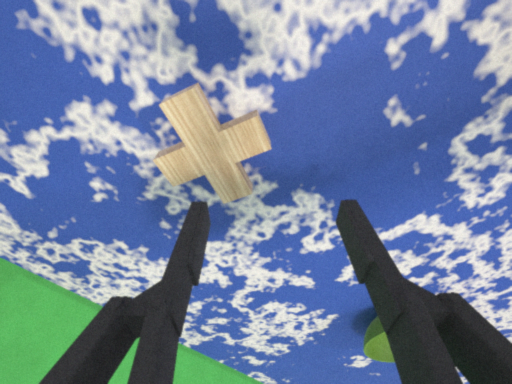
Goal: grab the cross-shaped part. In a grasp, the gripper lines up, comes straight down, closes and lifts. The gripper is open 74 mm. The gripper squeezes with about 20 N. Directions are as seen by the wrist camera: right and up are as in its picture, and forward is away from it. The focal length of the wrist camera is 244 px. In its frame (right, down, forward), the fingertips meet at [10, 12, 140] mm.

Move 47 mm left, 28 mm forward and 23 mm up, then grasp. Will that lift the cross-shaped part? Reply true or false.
false

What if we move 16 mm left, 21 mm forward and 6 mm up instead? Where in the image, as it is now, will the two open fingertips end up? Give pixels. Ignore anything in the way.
[191, 201] and [303, 199]

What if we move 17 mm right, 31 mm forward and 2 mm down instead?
[242, 211] and [347, 210]
